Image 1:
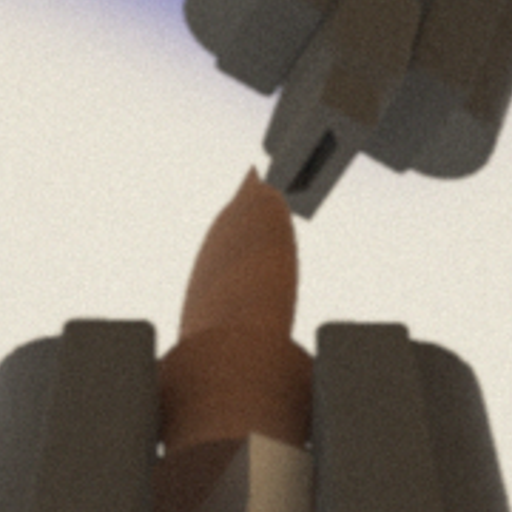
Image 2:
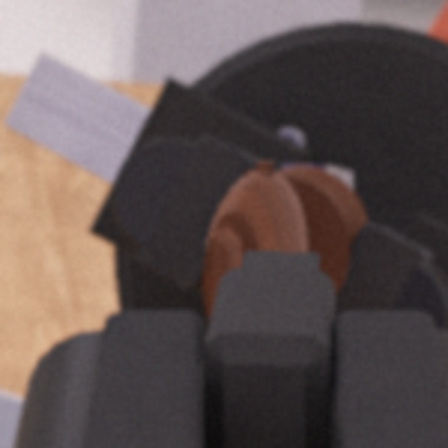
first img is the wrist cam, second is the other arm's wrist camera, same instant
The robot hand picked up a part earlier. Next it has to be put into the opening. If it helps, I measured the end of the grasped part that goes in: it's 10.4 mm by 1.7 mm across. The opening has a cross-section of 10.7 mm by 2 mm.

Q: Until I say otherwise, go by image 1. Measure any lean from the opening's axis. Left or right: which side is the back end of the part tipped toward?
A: Right
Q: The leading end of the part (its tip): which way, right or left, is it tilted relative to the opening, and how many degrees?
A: Left, 10.7°
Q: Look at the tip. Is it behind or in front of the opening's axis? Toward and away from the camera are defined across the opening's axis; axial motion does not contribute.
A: In front
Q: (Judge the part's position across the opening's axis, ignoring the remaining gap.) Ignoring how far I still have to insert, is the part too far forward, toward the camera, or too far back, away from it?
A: It's too far forward.
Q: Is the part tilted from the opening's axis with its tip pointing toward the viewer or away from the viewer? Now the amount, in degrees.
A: 10.2° away
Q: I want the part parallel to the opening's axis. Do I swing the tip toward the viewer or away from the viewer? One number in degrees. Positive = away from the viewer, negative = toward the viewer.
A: -10.2
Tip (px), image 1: [237, 203]
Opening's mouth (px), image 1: [314, 164]
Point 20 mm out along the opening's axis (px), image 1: [273, 295]
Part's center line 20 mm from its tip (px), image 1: [236, 328]
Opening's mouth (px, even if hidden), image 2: [280, 333]
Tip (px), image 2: [219, 288]
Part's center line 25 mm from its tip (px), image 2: [272, 254]
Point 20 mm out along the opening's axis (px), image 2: [291, 256]
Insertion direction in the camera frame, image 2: [-0.06, 0.41, -0.91]
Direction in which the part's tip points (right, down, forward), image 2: [-0.20, 0.20, -0.96]
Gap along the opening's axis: 10.8 mm
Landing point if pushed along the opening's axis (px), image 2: [209, 331]
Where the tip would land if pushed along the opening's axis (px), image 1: [261, 136]
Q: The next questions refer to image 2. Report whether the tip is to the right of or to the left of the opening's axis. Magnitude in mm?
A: 6.2 mm left
